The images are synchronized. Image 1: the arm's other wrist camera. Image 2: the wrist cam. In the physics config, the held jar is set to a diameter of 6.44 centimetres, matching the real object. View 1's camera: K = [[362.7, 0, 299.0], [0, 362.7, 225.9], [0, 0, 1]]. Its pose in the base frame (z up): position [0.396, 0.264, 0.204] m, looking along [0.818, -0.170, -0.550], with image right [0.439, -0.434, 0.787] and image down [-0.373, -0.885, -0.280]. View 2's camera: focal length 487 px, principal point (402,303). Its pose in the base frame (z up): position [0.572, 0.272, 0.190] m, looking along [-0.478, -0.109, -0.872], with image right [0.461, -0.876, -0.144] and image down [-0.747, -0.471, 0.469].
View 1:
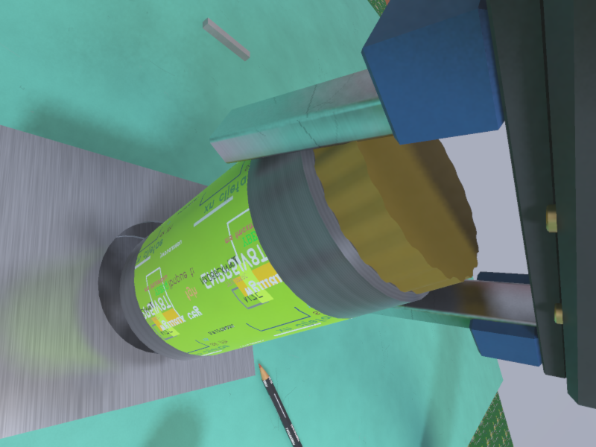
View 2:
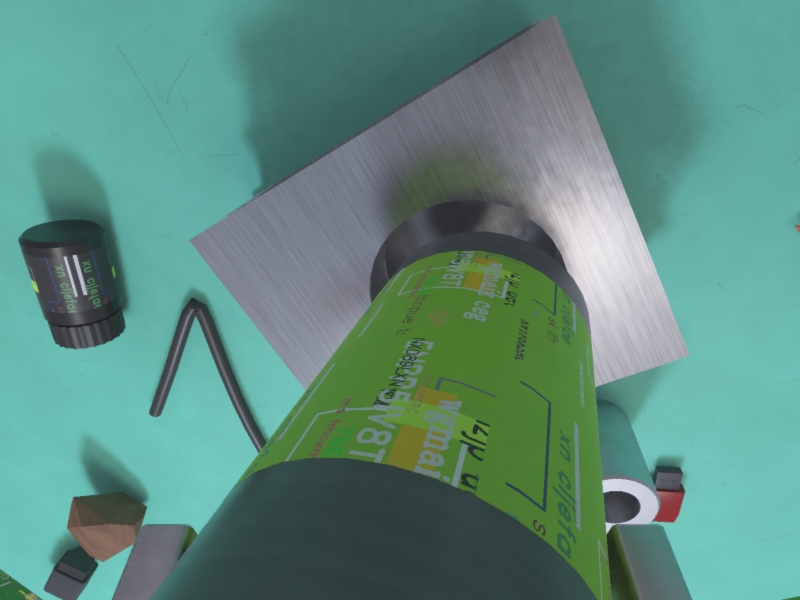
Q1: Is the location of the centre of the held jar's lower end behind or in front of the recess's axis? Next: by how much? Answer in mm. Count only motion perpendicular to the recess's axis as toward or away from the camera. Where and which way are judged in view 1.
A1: 1 mm behind
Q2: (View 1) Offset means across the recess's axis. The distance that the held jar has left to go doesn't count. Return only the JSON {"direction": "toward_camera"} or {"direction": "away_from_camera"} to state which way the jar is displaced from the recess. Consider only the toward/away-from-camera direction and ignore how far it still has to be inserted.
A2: {"direction": "away_from_camera"}
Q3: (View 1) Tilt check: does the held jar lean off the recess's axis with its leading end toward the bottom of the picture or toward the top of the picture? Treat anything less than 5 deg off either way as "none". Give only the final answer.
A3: Down
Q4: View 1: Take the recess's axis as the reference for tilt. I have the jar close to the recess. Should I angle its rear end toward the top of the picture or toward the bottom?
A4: Bottom
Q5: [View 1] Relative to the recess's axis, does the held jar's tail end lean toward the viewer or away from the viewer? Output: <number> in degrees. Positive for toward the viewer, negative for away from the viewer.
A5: 6
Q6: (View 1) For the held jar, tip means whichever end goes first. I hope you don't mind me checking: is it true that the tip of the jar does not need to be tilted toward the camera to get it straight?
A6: No
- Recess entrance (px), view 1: (166,284)
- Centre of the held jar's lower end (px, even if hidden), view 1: (187,291)
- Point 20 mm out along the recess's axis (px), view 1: (191,275)
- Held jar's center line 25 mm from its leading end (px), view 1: (215,276)
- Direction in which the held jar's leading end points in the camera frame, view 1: [-0.69, 0.37, 0.62]
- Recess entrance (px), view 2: (466,296)
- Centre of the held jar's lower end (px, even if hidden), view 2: (481,326)
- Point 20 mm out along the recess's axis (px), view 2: (464,327)
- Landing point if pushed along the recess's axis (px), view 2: (481,307)
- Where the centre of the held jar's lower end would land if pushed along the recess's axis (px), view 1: (172,295)
